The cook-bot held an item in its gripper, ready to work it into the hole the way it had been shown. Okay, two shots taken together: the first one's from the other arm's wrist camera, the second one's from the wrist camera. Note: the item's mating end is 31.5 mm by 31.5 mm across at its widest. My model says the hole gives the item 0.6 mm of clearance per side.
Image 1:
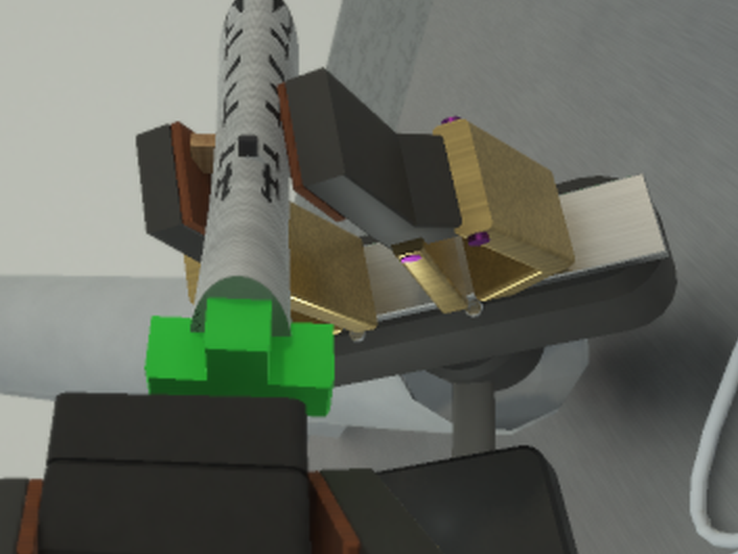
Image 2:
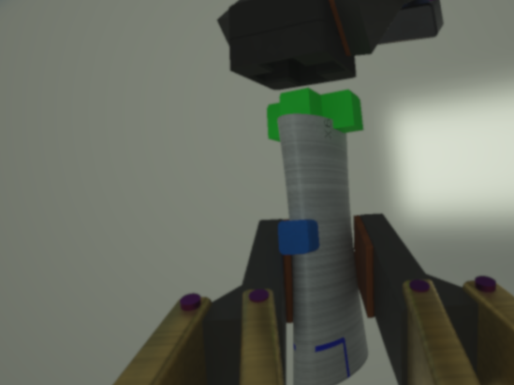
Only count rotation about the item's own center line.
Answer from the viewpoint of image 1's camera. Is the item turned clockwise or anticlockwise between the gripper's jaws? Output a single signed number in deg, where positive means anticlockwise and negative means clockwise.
-26
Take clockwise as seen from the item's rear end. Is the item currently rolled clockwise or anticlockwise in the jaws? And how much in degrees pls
anticlockwise, 26°
